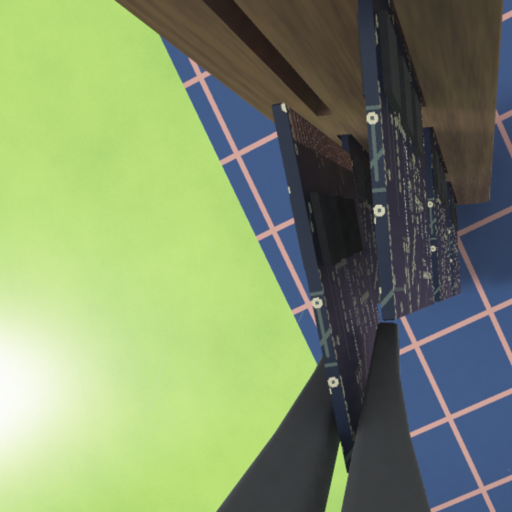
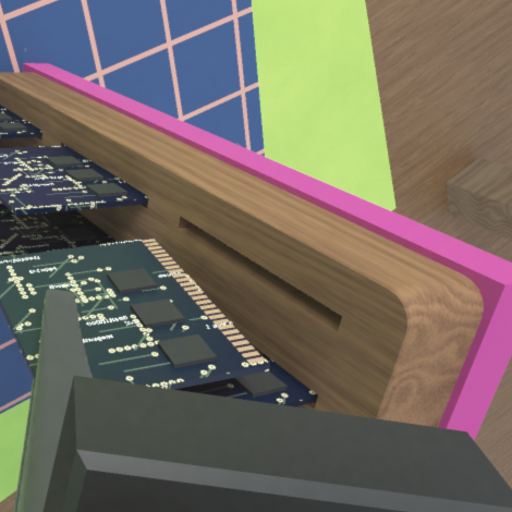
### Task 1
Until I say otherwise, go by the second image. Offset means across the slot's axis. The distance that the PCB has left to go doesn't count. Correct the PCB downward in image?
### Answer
No
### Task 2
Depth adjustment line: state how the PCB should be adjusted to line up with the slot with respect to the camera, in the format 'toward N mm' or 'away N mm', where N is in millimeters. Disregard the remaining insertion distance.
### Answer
toward 3.0 mm
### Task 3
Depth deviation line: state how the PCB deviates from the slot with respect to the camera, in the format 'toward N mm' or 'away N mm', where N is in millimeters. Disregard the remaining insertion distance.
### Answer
away 3.0 mm
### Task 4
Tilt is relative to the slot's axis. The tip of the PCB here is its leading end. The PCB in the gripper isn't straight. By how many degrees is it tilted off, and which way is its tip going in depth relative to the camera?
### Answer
9°, tip toward the camera
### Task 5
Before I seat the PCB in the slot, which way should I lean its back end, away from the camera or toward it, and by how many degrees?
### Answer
Toward the camera, by 9 degrees.
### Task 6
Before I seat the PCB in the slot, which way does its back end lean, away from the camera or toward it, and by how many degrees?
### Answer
Away from the camera, by 9 degrees.
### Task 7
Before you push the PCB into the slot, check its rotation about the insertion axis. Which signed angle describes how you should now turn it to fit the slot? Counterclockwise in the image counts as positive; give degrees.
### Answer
+4°
